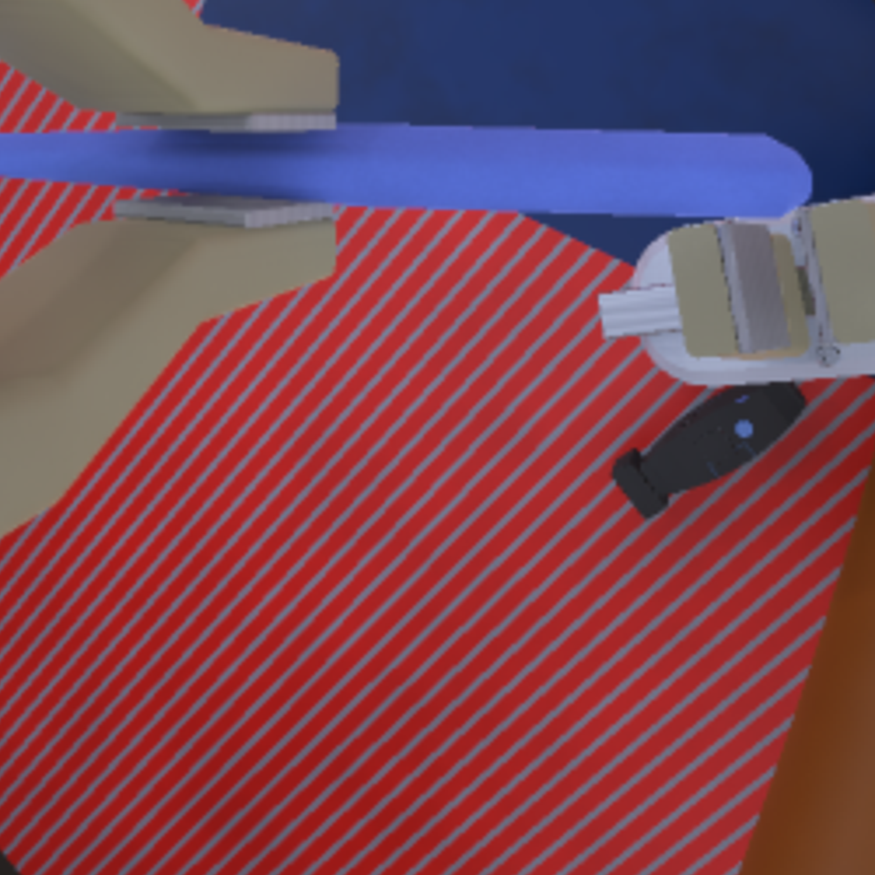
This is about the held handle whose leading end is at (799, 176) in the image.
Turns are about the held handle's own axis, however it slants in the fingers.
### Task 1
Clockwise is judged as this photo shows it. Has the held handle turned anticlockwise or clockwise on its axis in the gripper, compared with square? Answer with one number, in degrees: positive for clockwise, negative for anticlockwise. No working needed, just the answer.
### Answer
27

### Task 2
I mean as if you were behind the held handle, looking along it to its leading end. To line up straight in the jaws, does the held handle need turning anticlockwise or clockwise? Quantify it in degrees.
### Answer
Anticlockwise, 27°
